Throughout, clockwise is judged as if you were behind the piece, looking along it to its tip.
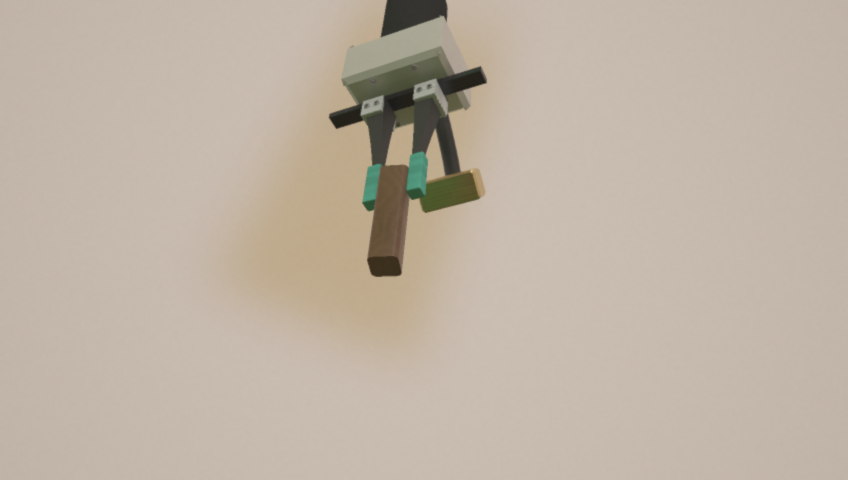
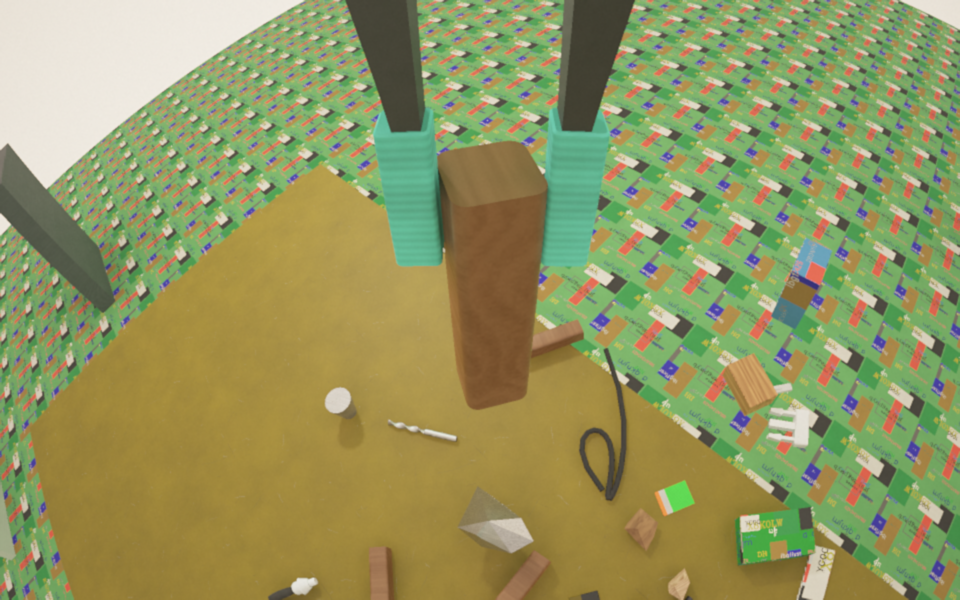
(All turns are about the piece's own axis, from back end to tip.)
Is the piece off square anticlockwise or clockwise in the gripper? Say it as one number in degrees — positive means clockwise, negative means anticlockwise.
-16.0
